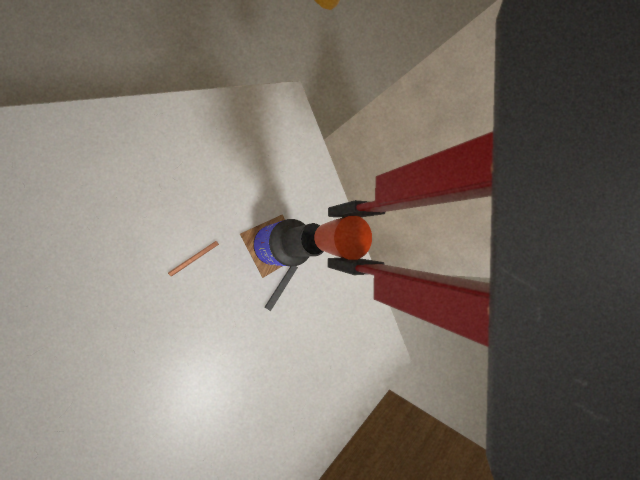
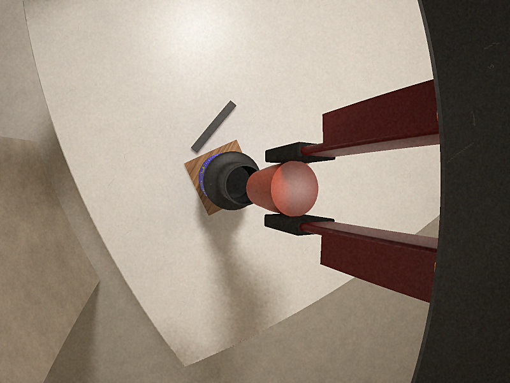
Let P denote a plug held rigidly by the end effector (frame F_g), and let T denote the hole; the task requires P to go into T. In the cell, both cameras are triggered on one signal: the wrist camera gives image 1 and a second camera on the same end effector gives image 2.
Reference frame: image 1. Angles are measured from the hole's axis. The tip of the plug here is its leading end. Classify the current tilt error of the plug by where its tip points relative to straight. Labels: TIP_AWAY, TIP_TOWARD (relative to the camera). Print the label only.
TIP_AWAY
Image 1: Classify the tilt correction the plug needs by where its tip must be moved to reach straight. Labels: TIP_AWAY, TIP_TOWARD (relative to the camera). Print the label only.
TIP_TOWARD
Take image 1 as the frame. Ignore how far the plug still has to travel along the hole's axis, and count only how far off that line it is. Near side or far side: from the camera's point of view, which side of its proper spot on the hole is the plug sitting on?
Near side
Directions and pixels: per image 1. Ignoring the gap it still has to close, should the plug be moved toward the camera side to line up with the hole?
No
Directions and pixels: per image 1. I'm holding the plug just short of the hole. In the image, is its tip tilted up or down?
Up
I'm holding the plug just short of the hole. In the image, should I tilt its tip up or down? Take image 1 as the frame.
Down
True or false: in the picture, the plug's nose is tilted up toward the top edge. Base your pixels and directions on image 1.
True
